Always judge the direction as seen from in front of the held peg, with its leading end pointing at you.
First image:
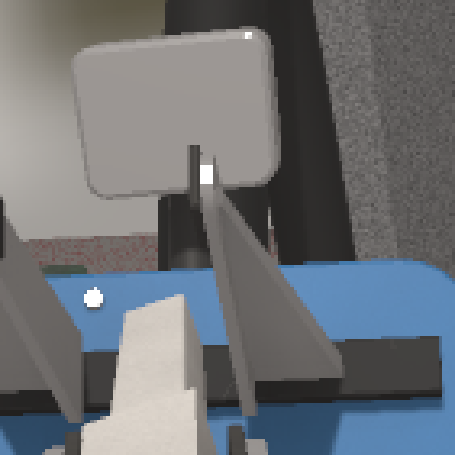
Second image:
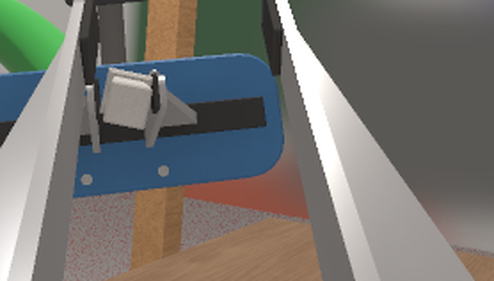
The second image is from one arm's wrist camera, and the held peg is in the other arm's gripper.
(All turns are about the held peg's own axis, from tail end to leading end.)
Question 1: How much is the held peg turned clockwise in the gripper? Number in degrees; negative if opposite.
17

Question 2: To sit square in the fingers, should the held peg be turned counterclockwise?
yes
